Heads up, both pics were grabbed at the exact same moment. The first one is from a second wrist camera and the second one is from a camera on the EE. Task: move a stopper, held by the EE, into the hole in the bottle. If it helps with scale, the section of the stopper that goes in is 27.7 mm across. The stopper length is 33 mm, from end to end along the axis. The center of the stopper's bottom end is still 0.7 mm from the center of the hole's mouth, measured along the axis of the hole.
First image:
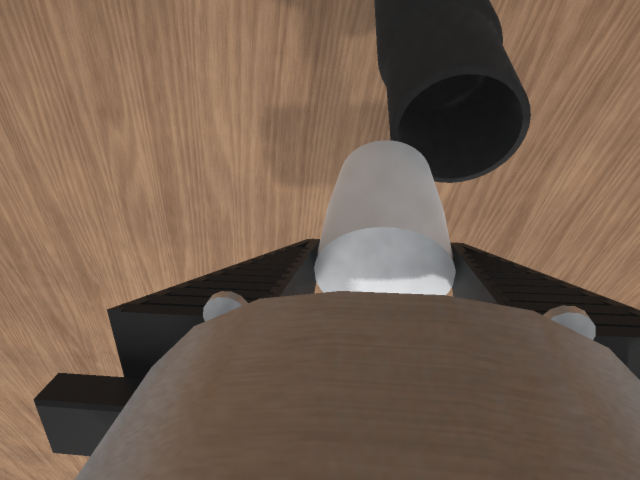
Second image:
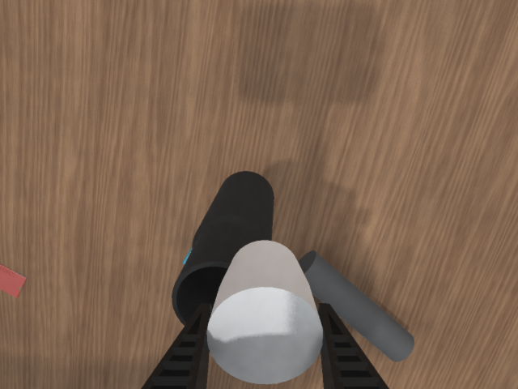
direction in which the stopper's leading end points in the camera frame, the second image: [0.01, -0.31, 0.95]

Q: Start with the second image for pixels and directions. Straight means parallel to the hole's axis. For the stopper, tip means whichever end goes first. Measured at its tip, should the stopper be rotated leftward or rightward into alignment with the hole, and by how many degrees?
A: Rightward, 2.6°

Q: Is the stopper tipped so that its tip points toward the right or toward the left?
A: Its tip points toward the left.

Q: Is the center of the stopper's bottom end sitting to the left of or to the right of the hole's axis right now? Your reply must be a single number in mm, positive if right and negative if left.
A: 14.2
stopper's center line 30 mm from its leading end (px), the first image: (383, 265)
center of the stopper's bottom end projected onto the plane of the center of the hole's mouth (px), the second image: (264, 270)
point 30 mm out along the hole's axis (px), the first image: (481, 219)
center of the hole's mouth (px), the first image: (458, 131)
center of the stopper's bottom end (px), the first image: (384, 177)
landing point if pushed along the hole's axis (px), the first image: (384, 176)
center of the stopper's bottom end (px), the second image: (264, 271)
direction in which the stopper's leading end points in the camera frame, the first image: [0.11, -0.72, 0.68]
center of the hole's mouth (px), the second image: (216, 302)

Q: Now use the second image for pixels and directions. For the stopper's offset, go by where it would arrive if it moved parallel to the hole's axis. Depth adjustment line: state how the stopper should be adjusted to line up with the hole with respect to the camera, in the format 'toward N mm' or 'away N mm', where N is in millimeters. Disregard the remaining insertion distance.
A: away 16.1 mm

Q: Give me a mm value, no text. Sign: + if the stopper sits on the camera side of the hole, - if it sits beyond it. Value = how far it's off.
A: 16.1
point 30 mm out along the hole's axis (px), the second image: (198, 366)
